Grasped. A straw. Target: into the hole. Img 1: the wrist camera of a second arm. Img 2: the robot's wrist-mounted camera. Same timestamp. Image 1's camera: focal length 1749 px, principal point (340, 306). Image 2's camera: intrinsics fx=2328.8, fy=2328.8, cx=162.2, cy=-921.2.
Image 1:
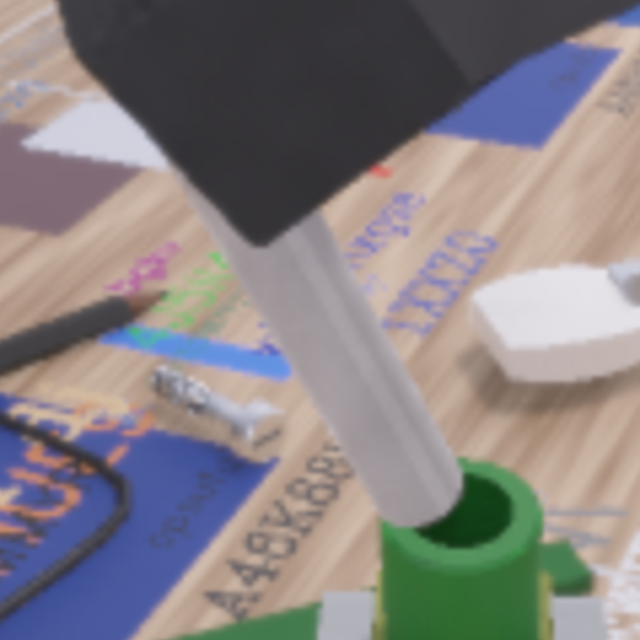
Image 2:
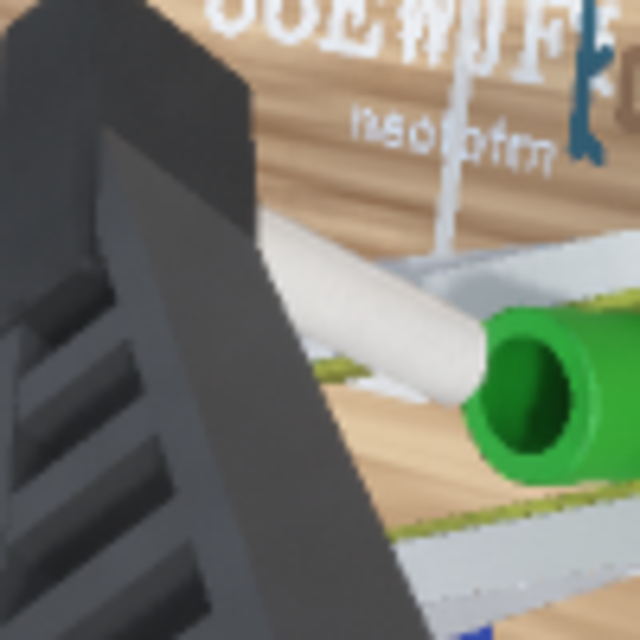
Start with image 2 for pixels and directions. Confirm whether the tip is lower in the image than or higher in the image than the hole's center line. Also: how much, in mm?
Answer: higher, 2.3 mm
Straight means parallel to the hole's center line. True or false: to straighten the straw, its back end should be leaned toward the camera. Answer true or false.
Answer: true
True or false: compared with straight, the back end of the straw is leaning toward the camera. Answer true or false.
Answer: false
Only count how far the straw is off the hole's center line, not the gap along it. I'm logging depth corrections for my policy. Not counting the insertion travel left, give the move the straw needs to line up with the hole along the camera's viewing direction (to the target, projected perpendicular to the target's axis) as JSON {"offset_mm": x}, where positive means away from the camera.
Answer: {"offset_mm": -3.3}
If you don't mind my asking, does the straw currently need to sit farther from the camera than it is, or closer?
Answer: closer
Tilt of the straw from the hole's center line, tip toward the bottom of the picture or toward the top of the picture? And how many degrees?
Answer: down, 17°
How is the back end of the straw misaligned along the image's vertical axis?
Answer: Tilted up
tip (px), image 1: (418, 489)
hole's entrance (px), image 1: (460, 509)
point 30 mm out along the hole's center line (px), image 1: (456, 167)
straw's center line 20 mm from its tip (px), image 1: (310, 300)
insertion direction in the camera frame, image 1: [0.05, 0.80, 0.60]
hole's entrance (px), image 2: (525, 394)
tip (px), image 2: (454, 359)
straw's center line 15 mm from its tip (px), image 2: (320, 289)
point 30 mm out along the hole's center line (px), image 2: (302, 393)
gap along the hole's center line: 4.7 mm
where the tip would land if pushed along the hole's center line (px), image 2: (486, 359)
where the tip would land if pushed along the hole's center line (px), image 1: (420, 536)
